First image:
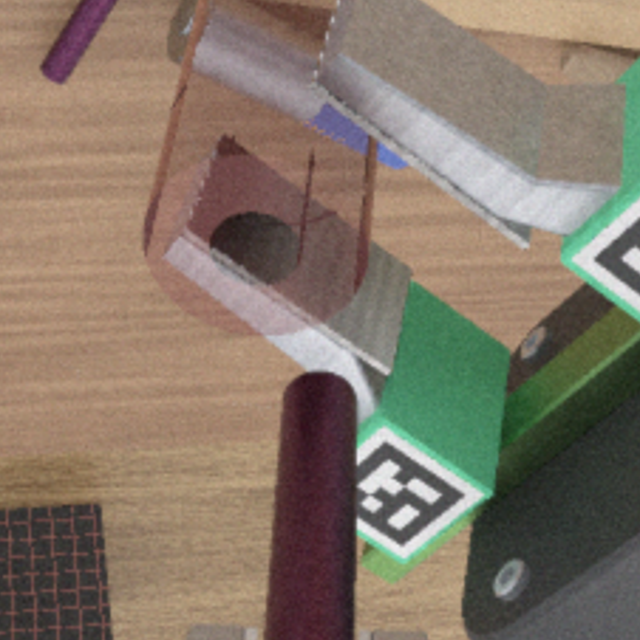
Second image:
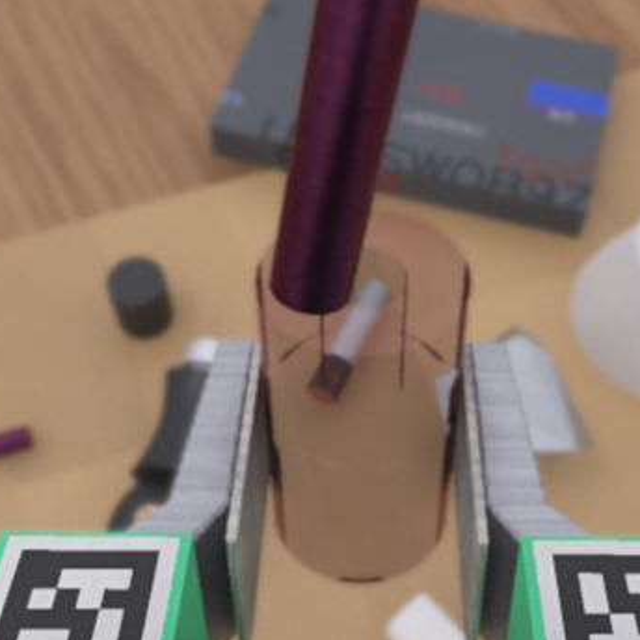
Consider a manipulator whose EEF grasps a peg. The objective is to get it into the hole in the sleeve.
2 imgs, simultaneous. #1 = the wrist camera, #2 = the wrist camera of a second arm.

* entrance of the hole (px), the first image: (255, 249)
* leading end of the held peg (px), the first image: (319, 402)
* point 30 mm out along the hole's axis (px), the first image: (220, 464)
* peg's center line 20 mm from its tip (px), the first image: (314, 524)
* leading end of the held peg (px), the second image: (310, 287)
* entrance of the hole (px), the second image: (363, 276)
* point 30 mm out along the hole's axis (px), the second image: (366, 18)
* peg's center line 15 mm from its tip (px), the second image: (338, 146)
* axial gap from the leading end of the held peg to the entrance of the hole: 10 mm
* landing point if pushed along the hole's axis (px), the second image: (312, 362)
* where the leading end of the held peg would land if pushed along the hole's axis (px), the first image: (326, 337)
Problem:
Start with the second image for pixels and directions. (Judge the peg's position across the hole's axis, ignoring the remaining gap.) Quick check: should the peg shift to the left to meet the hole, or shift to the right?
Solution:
It should shift to the right.
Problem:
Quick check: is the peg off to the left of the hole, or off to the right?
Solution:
It's off to the left.
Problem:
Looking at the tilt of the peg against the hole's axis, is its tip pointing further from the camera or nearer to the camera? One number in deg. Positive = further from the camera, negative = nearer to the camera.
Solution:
-3
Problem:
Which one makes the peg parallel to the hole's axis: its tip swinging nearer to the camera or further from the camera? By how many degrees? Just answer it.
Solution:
3 degrees further
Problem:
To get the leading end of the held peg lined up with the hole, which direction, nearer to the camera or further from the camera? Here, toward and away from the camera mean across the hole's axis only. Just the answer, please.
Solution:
further
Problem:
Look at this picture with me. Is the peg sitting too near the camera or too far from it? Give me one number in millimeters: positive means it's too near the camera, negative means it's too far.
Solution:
+12 mm
